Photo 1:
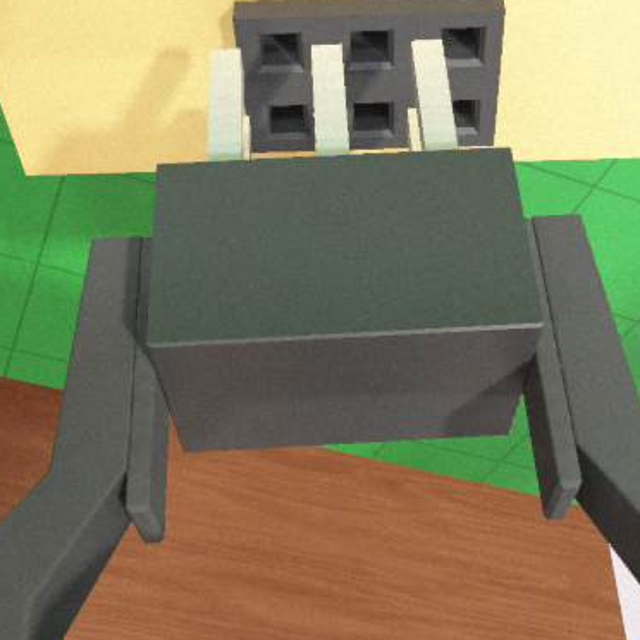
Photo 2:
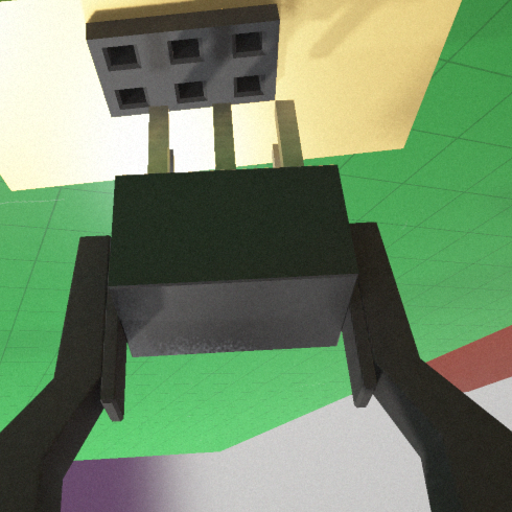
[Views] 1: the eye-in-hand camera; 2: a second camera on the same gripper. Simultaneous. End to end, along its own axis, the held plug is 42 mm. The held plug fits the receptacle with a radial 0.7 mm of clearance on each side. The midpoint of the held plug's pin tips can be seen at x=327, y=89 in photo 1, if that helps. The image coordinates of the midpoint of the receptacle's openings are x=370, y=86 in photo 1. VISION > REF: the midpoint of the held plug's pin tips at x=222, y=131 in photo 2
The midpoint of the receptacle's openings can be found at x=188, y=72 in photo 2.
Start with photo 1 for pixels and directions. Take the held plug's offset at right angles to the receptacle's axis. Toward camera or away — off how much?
7.1 mm toward the camera.
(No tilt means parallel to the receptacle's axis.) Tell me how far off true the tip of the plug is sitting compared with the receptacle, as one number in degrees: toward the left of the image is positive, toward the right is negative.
3°
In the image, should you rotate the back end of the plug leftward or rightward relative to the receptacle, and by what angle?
Leftward, 3°
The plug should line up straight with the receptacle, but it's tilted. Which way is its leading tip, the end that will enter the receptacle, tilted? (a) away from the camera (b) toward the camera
b
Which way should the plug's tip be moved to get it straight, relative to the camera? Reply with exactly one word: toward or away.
away
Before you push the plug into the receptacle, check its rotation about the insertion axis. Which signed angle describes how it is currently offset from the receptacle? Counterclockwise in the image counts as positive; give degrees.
-2°
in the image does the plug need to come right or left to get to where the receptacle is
right
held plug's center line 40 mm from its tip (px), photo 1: x=345, y=375
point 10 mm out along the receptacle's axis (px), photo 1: x=371, y=134
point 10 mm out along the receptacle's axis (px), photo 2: x=193, y=114
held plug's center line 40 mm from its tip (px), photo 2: x=233, y=308
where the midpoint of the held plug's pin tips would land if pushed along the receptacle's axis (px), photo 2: x=217, y=93
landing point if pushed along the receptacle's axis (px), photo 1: x=328, y=43
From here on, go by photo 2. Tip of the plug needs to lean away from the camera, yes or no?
No
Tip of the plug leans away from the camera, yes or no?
Yes
